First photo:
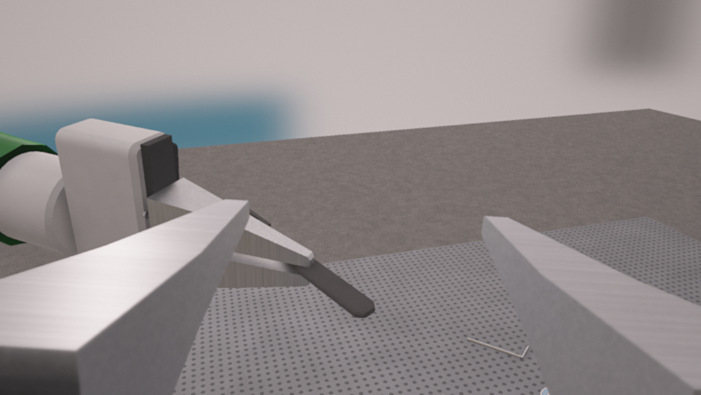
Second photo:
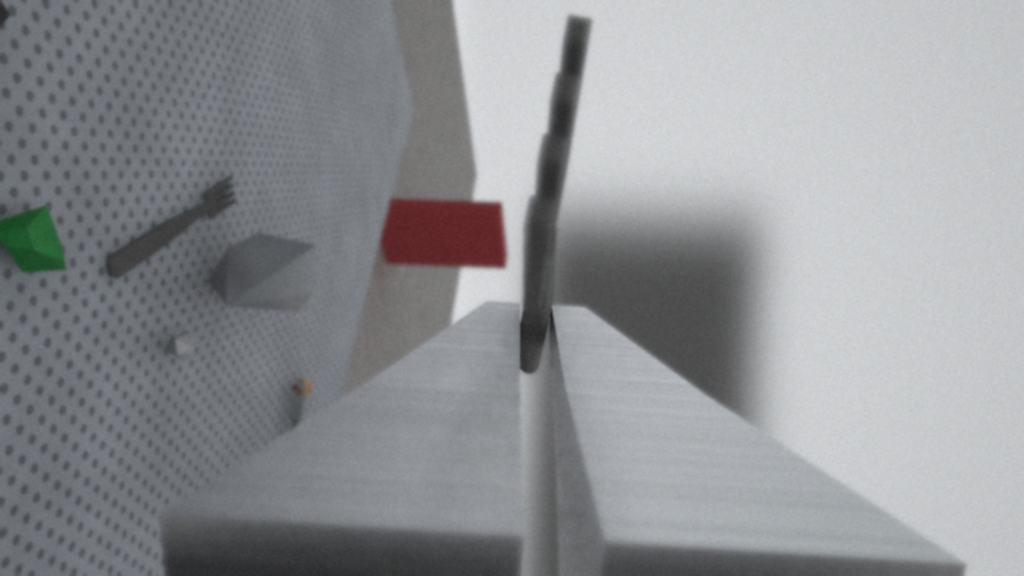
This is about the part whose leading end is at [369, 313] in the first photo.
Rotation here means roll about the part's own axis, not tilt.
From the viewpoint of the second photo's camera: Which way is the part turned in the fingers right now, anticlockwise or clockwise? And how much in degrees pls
Clockwise, 8°
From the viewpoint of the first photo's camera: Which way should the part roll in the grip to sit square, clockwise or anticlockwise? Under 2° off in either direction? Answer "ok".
Clockwise
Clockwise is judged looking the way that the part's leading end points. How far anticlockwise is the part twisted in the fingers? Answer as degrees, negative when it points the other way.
-8
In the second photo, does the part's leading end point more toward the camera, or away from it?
Away
